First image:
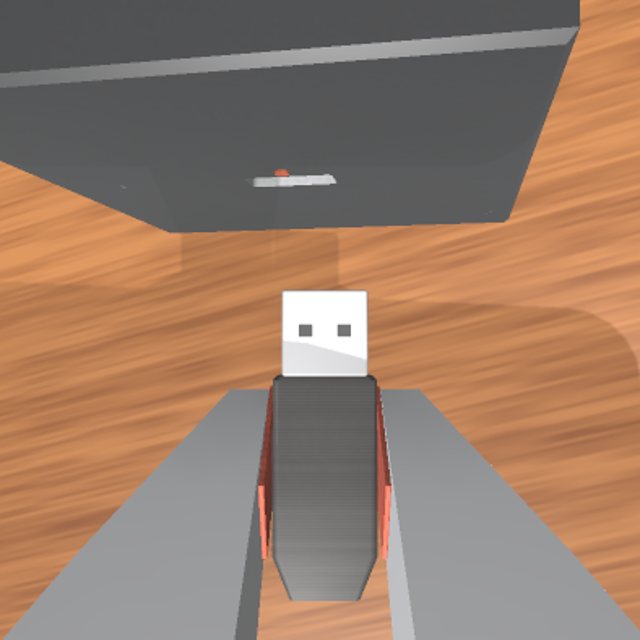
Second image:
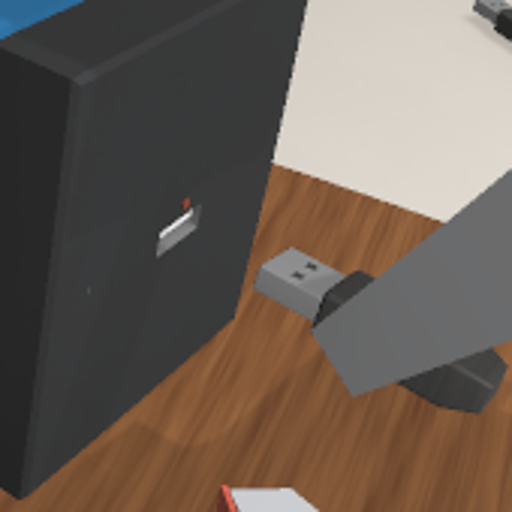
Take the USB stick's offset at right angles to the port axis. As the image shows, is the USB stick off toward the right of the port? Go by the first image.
Yes
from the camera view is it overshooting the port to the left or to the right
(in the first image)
to the right
